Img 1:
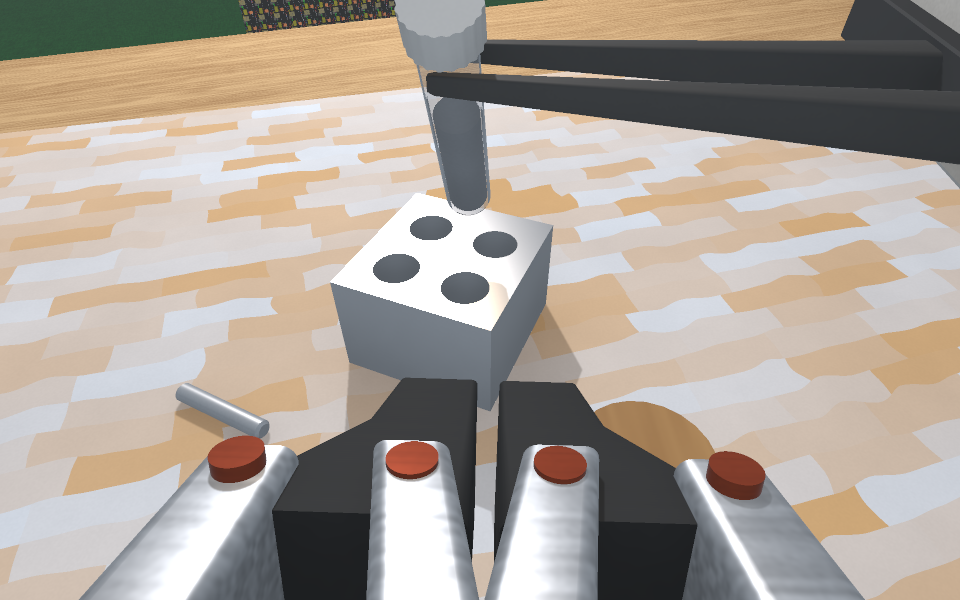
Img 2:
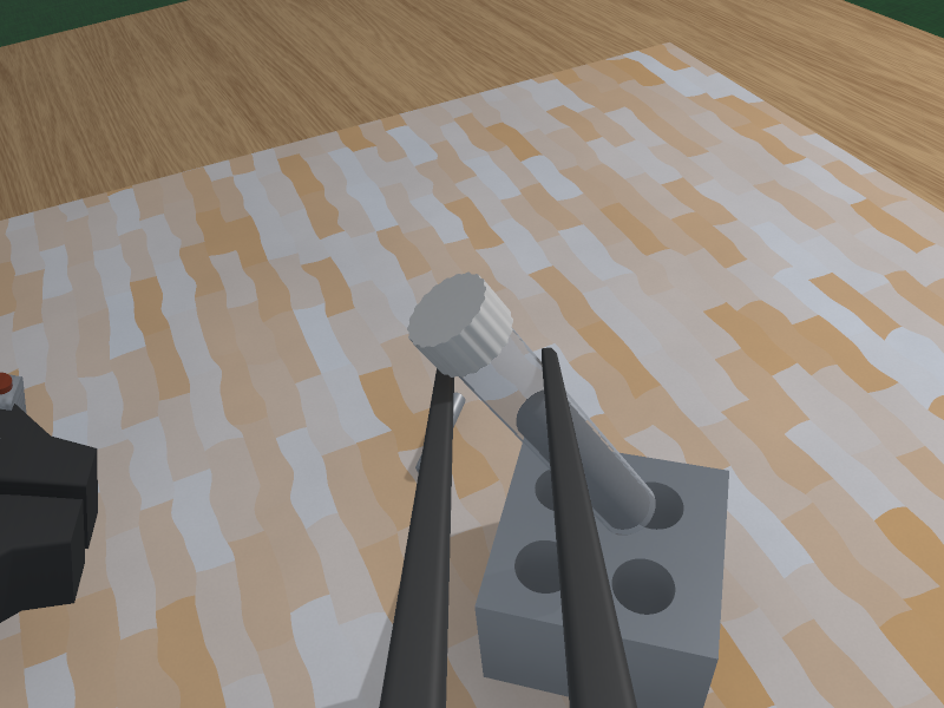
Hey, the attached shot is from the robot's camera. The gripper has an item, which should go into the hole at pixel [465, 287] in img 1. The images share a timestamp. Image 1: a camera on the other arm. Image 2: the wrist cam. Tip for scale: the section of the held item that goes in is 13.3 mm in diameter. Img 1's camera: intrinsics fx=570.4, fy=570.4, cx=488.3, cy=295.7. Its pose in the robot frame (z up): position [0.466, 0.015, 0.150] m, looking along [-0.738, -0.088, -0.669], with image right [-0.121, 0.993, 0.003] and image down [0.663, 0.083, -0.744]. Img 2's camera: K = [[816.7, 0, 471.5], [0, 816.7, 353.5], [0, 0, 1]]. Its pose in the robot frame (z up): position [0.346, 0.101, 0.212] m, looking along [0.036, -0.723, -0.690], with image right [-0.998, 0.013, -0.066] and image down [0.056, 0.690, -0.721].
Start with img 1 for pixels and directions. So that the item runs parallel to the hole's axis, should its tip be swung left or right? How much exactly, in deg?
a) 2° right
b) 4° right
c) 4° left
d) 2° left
c
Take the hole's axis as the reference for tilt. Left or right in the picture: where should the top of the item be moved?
Right
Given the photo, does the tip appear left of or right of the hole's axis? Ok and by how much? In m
Right, 0.0019 m
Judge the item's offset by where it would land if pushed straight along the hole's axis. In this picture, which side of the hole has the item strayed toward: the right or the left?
It has strayed toward the right.
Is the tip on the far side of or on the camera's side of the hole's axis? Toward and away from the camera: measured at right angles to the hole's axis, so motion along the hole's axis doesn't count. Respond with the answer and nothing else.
Far side
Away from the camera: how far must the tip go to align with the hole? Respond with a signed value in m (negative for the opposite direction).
-0.0194
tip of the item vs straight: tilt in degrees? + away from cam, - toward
+29°
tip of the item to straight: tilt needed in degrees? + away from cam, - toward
-29°
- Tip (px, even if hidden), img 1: (468, 197)
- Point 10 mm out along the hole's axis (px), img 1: (464, 261)
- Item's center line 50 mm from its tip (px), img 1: (452, 87)
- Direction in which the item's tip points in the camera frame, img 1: [0.04, 0.32, 0.95]
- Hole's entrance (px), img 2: (544, 566)
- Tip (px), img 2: (630, 510)
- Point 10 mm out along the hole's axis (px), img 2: (544, 543)
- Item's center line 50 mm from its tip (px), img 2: (516, 386)
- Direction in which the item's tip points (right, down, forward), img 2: [0.55, 0.59, 0.60]
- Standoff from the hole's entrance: 0.0194 m
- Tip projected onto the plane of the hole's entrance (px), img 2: (624, 557)
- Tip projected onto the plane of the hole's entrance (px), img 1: (470, 248)
